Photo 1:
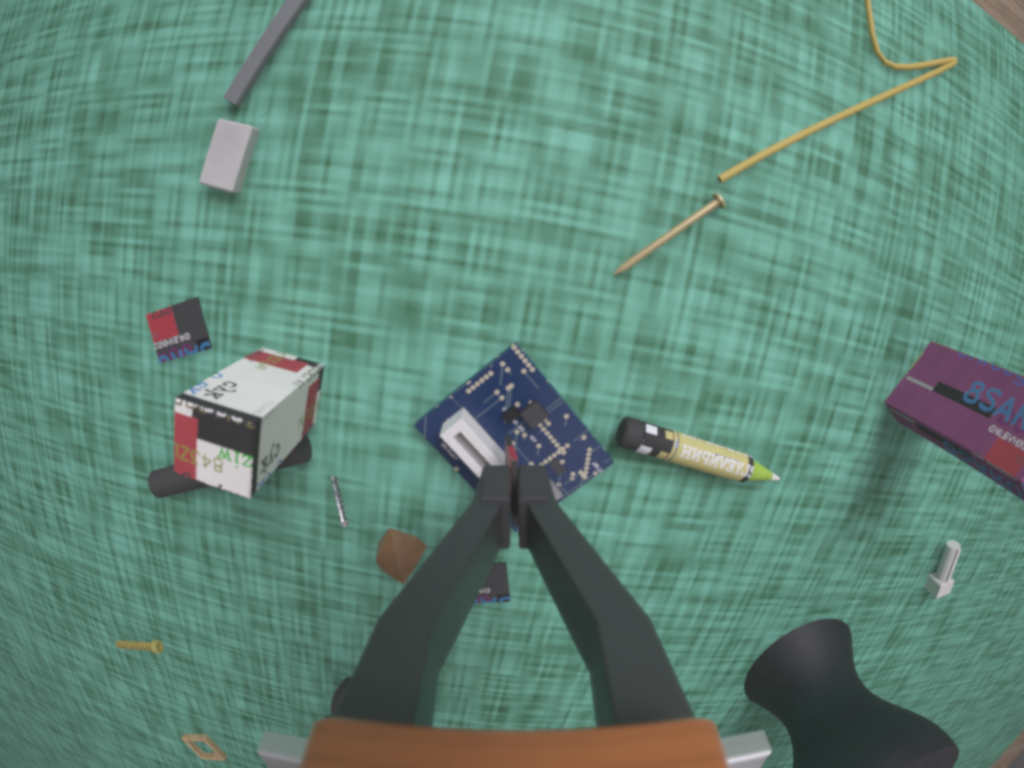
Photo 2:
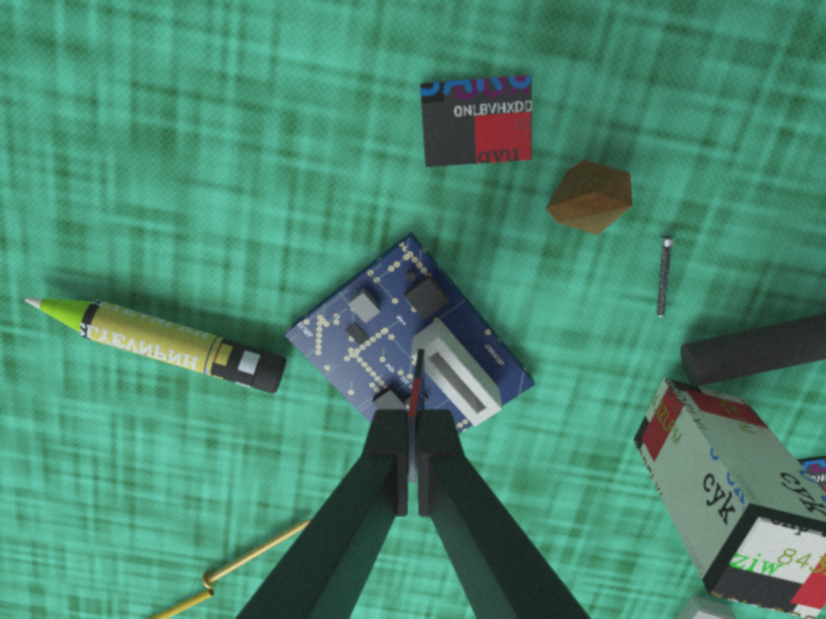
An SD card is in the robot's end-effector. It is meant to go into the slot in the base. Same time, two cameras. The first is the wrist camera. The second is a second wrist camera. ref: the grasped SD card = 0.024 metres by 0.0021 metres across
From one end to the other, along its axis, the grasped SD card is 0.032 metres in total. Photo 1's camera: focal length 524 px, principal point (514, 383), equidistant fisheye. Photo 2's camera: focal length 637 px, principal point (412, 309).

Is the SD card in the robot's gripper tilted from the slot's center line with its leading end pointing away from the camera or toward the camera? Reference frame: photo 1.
away

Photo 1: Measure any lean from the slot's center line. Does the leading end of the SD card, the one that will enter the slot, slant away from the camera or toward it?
away

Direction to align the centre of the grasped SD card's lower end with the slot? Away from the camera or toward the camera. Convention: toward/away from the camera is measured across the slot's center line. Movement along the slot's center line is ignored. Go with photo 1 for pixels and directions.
toward

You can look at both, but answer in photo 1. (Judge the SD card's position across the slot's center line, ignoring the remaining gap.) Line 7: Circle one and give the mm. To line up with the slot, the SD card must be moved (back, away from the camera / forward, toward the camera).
Forward, toward the camera, 1.6 mm

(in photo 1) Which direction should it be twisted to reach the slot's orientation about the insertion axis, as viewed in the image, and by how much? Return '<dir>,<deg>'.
counterclockwise,39

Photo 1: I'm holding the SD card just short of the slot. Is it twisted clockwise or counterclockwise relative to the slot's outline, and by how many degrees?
Clockwise, 39 degrees.

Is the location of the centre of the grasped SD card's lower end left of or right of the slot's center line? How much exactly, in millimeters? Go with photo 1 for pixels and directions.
right, 11.6 mm

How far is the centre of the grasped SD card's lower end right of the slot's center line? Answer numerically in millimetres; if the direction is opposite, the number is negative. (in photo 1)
+11.6

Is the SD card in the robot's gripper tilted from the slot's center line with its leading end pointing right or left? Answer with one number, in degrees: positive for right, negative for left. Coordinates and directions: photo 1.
-3

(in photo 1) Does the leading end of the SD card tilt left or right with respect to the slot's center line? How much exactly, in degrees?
left, 3°
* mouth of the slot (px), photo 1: (478, 458)
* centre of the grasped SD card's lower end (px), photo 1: (507, 464)
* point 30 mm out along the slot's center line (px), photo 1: (474, 495)
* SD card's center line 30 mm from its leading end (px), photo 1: (514, 492)
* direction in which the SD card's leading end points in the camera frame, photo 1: [-0.09, -0.16, 0.98]
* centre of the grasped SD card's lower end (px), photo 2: (421, 380)
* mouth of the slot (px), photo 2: (457, 383)
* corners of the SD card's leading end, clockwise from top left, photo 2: (417, 348), (424, 348), (424, 410), (418, 409)
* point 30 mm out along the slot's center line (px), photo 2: (462, 438)
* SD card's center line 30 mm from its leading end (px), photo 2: (412, 446)
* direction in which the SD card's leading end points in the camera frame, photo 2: [0.09, -0.51, 0.86]
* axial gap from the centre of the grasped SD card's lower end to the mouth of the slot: 1.7 mm
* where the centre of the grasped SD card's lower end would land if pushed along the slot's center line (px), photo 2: (421, 377)
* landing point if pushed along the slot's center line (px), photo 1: (507, 462)

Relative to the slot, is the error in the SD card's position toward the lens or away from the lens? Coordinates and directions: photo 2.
Toward the lens

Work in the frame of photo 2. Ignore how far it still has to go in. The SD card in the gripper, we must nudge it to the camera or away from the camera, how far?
Away from the camera, 2.5 mm.

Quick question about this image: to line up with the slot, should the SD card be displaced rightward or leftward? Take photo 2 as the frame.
It should be displaced rightward.

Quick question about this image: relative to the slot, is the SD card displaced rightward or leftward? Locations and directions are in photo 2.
It's displaced leftward.
